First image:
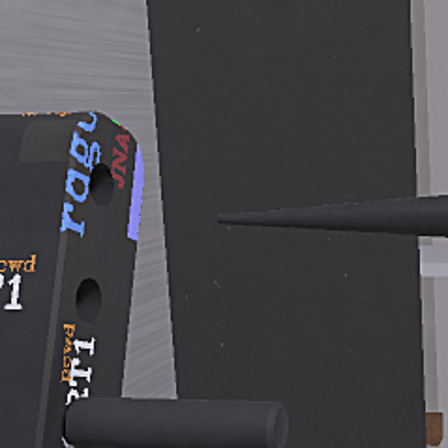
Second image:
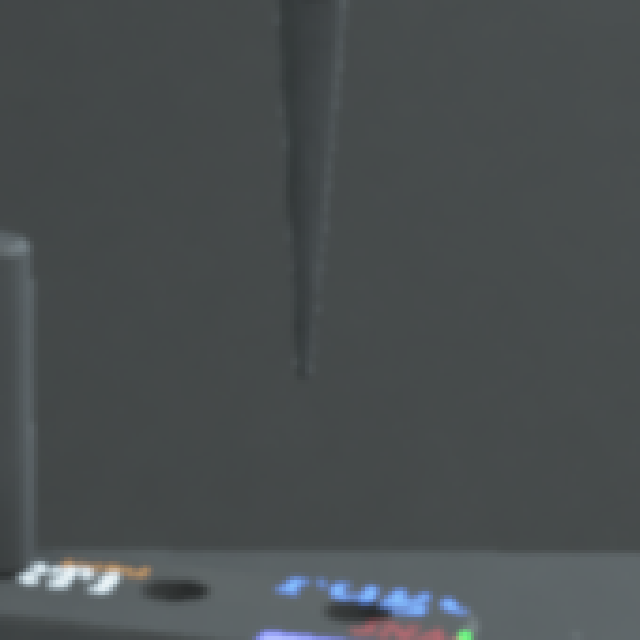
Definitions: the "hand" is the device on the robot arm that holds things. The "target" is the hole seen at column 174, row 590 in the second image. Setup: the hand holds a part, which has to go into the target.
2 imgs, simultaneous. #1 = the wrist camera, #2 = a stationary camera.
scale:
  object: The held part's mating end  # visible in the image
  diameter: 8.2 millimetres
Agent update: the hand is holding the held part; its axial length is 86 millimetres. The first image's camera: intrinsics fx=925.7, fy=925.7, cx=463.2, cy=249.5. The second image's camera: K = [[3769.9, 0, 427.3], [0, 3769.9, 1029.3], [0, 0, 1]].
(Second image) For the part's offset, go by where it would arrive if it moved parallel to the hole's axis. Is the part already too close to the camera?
Yes

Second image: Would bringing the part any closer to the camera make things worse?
Yes

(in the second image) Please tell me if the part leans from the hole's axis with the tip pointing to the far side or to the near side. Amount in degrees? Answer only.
Far side, 5°

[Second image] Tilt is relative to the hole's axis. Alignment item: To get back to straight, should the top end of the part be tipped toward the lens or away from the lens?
The top end should be tipped 5° away from the lens.
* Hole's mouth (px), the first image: (88, 300)
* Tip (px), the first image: (218, 219)
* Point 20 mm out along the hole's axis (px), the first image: (186, 300)
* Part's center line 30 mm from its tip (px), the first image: (377, 217)
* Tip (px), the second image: (304, 377)
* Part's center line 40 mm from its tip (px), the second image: (309, 38)
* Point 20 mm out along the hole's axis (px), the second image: (175, 429)
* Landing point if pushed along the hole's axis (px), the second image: (300, 595)
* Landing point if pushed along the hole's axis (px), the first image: (86, 221)
